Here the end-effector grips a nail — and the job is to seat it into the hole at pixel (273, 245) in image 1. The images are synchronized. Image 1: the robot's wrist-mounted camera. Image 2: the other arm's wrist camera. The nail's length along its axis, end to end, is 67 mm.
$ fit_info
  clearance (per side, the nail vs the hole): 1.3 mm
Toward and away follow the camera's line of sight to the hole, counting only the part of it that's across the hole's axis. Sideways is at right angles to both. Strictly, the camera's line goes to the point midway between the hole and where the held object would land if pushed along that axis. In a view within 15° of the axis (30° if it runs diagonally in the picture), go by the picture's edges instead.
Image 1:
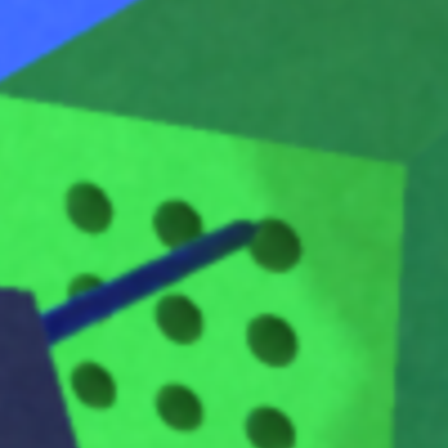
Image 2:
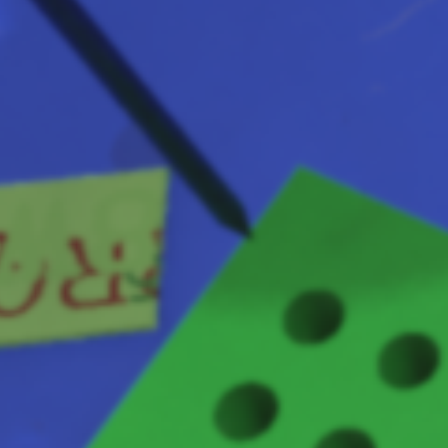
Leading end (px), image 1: (259, 223)
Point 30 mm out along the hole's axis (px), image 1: (89, 396)
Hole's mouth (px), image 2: (313, 317)
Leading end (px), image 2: (251, 238)
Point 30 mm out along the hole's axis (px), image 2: (188, 134)
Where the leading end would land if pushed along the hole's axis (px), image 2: (275, 274)
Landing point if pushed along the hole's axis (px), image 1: (295, 195)
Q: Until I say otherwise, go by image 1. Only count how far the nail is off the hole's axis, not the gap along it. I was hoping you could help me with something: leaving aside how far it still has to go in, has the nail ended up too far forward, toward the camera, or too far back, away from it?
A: forward
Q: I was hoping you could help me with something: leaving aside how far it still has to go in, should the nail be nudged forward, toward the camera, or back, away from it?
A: back
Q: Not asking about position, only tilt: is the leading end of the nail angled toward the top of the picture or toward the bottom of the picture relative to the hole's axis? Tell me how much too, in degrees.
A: Down, 6°
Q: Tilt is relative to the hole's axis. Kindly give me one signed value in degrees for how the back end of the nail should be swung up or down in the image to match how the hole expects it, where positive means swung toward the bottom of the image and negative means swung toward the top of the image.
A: +6°
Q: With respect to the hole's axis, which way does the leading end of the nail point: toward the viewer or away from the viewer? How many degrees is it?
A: Away, 8°
